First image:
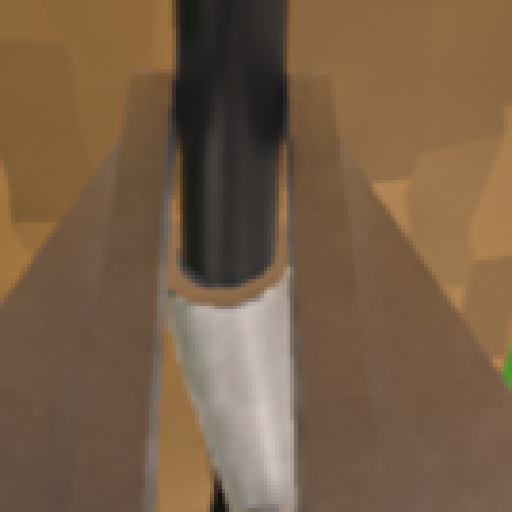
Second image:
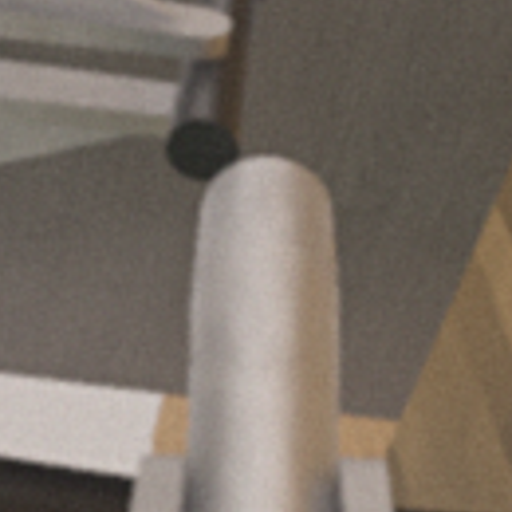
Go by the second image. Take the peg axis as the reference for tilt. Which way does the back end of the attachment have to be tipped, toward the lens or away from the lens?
Away from the lens
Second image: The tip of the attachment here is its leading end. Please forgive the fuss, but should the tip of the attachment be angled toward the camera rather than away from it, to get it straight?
Yes
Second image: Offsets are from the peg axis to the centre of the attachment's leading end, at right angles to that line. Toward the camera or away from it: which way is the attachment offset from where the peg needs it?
Away
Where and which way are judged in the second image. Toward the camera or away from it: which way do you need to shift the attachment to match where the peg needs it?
Toward
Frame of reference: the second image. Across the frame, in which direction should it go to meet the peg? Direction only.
left
